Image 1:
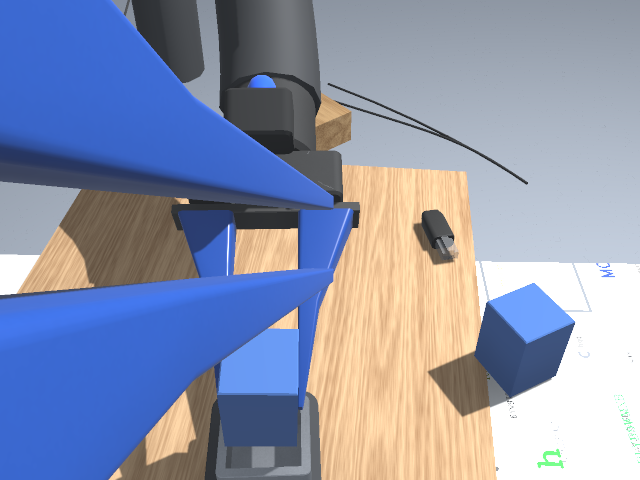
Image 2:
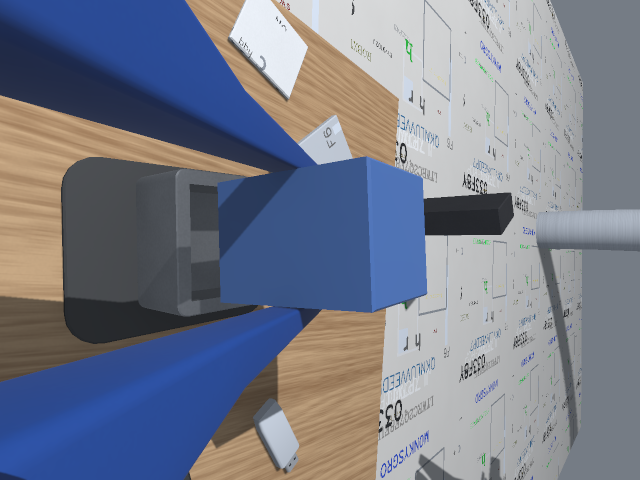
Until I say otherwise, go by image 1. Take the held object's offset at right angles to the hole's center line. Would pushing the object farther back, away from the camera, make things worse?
Yes
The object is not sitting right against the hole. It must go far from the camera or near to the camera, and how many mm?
Near to the camera, by 2.4 mm.
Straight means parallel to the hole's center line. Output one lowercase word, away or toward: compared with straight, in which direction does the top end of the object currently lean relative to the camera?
toward
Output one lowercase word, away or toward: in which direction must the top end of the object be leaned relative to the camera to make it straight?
away
